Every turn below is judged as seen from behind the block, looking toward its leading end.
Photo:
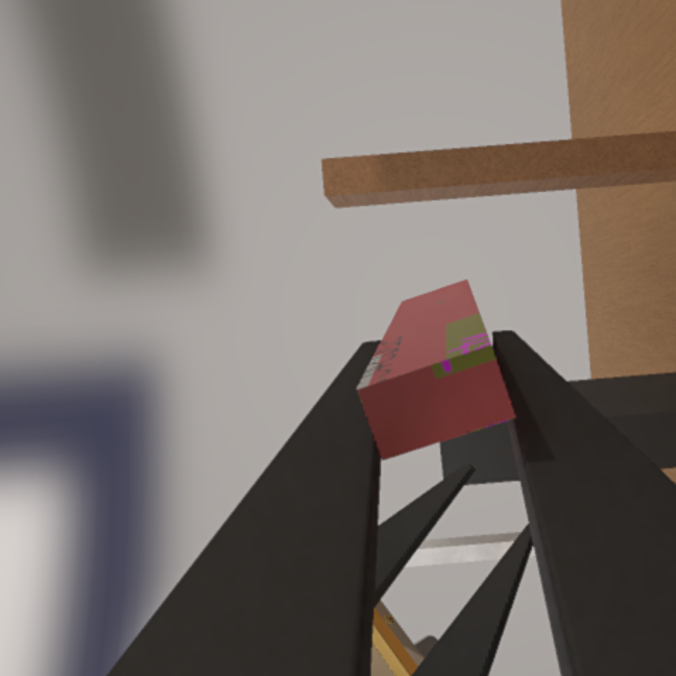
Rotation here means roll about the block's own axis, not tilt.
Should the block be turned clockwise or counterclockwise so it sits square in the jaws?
Clockwise
